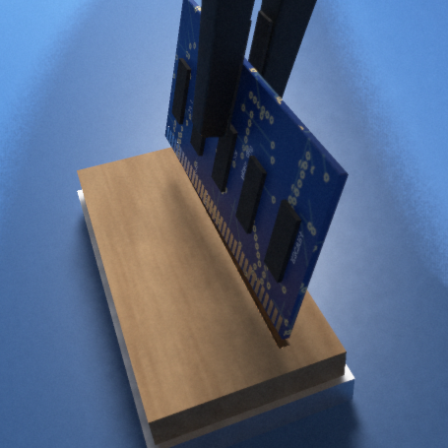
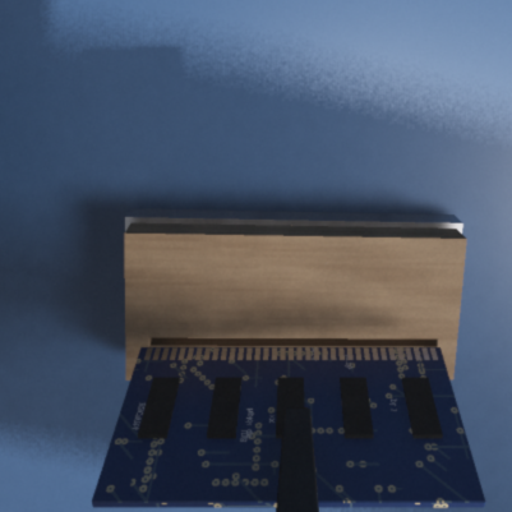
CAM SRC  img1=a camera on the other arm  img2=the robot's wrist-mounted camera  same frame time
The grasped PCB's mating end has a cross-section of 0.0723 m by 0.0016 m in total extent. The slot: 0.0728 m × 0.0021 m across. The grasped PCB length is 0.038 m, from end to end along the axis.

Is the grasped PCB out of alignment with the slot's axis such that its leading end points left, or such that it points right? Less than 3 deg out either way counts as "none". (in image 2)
right
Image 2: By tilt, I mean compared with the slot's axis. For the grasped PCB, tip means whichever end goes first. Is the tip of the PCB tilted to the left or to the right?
The tip is tilted to the right.
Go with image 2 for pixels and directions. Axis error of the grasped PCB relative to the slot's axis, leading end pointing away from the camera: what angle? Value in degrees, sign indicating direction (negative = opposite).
-14
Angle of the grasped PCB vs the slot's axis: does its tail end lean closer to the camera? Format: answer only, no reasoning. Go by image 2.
no
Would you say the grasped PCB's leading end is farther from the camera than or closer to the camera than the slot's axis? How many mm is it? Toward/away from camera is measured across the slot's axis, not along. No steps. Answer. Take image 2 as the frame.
closer, 1.9 mm
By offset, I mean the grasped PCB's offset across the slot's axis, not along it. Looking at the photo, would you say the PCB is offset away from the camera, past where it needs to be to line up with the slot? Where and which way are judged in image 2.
No
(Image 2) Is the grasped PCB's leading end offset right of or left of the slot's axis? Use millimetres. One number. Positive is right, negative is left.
-1.4
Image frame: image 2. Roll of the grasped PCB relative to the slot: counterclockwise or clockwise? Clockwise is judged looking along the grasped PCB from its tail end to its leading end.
counterclockwise
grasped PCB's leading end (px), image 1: (216, 220)
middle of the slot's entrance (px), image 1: (223, 233)
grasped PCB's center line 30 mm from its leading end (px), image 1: (241, 101)
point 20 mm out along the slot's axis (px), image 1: (214, 163)
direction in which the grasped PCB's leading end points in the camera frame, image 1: [-0.21, 0.77, 0.60]
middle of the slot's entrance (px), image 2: (295, 342)
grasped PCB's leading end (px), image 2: (290, 349)
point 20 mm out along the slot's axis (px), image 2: (301, 391)
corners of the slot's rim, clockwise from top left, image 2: (154, 338), (433, 339), (432, 346), (154, 346)
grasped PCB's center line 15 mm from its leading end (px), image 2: (290, 401)
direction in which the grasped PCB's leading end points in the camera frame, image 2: [0.00, -0.42, 0.91]
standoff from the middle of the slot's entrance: 5.9 mm
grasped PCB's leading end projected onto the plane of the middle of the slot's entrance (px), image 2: (289, 336)
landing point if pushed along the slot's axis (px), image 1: (218, 239)
